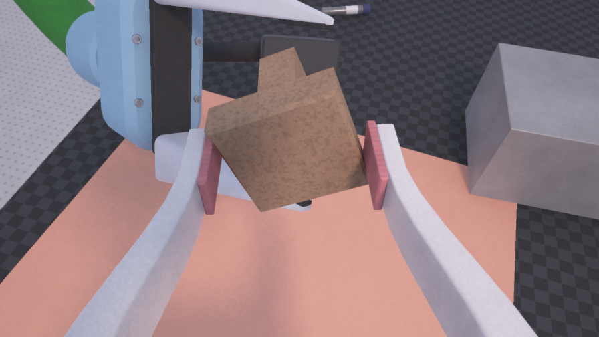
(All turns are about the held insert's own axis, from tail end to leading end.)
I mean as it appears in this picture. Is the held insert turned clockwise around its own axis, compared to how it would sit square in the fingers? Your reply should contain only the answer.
no

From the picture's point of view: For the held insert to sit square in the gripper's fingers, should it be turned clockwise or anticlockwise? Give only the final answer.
clockwise

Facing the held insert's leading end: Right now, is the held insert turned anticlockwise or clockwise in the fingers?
clockwise
